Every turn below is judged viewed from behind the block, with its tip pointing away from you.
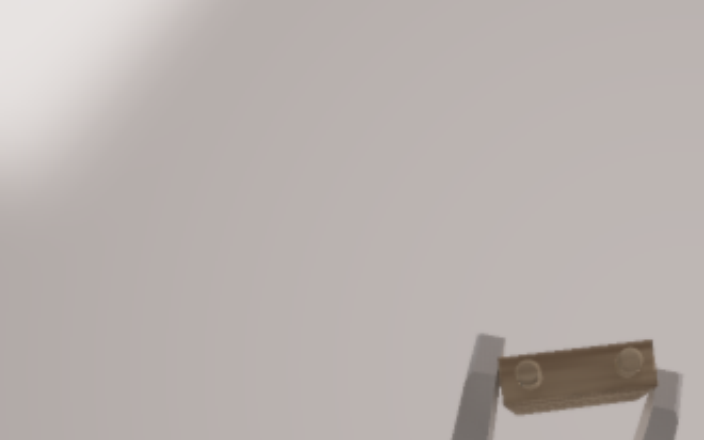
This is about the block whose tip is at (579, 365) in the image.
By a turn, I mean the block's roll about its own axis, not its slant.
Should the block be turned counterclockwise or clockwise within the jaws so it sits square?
counterclockwise
